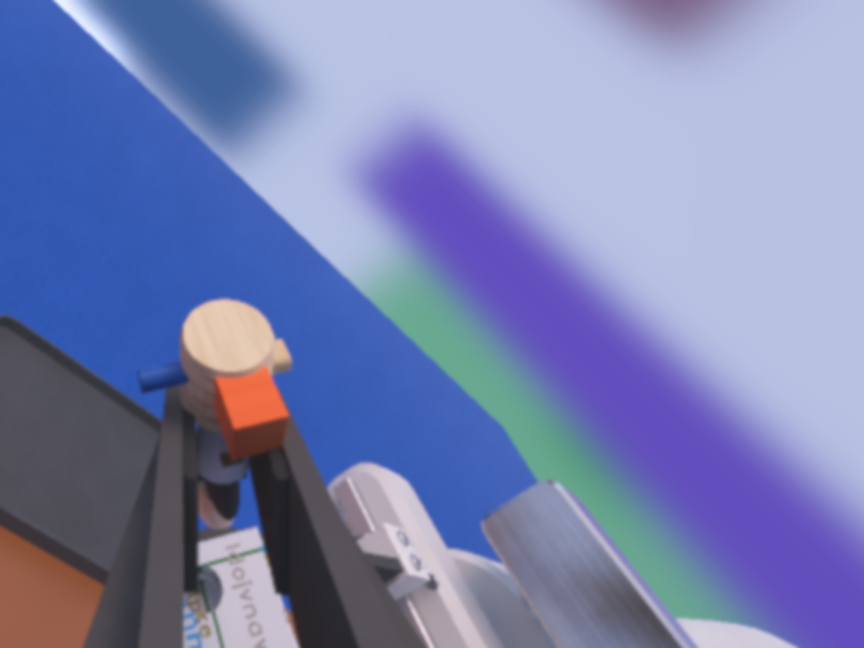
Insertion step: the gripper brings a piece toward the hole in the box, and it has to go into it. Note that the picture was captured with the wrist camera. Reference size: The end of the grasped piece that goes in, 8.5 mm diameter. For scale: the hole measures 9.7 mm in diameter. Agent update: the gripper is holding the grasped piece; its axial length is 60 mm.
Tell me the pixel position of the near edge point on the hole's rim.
(200, 614)
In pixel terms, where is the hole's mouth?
(202, 588)
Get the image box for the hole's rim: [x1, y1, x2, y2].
[181, 565, 222, 614]
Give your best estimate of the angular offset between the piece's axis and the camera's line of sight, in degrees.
25°
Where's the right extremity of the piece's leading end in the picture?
(235, 512)
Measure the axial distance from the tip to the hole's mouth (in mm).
19.1 mm
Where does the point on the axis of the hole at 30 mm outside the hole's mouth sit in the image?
(205, 530)
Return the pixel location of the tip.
(217, 509)
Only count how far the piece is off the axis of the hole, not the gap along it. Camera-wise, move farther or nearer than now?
Nearer
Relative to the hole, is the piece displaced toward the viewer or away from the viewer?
Away from the viewer
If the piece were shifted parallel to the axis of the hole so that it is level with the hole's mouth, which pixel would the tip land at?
(214, 546)
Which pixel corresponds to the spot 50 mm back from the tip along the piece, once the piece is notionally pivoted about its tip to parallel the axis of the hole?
(227, 376)
